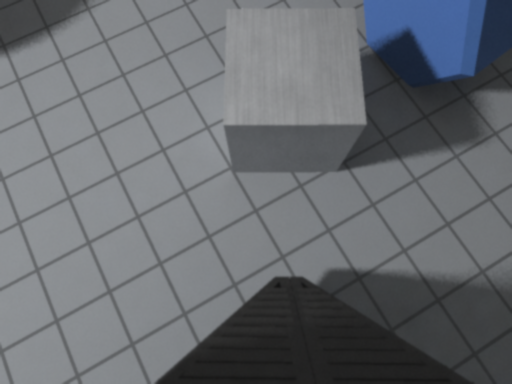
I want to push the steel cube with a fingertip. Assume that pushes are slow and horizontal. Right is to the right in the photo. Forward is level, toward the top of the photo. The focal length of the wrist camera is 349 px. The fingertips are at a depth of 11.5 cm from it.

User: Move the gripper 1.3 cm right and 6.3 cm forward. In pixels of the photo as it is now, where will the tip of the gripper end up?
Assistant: (317, 123)

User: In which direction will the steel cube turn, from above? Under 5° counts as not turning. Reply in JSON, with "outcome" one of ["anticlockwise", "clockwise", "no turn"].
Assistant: {"outcome": "anticlockwise"}

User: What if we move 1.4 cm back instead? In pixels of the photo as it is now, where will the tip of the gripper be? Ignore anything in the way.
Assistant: (289, 343)

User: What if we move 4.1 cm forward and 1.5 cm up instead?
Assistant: (290, 161)

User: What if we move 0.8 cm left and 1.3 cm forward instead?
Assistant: (263, 255)

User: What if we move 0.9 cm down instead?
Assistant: (286, 296)
